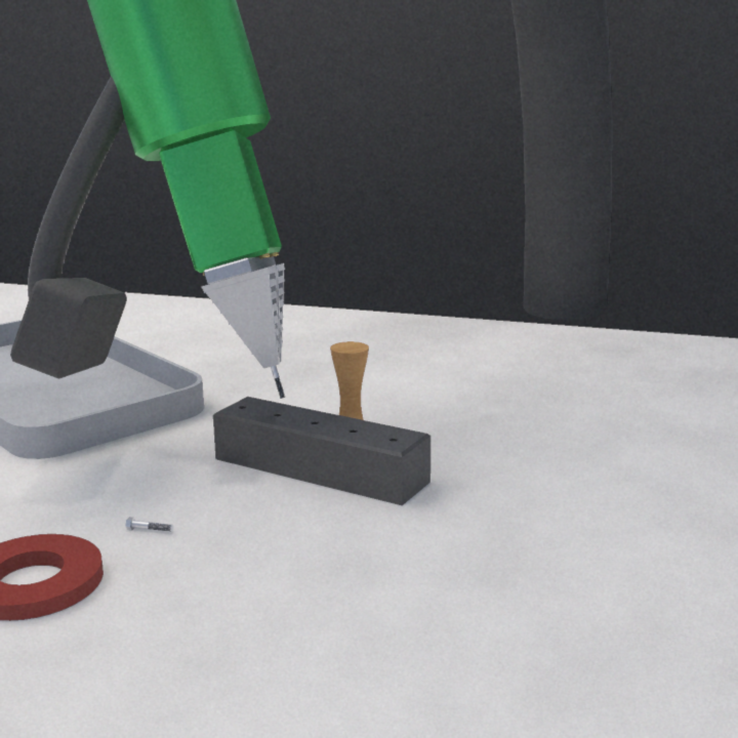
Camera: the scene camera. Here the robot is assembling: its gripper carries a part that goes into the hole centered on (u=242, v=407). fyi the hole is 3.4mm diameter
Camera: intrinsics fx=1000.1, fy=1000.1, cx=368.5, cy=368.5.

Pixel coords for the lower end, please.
(282, 398)

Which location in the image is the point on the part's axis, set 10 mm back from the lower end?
(276, 377)

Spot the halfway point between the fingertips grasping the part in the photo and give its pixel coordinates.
(272, 364)

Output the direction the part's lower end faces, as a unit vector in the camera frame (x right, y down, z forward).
[0.28, 0.95, 0.12]

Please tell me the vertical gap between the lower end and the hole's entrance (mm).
3.4

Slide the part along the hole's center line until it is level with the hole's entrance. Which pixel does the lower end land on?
(283, 404)

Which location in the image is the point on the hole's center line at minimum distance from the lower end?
(241, 400)

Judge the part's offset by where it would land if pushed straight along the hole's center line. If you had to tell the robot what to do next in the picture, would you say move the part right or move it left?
I'd say move it left.

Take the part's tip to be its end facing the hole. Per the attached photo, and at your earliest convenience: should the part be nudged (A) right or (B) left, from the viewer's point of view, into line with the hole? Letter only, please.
B

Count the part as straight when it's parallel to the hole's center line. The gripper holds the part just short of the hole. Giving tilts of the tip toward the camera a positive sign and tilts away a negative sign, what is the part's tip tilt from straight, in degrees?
+13.4°
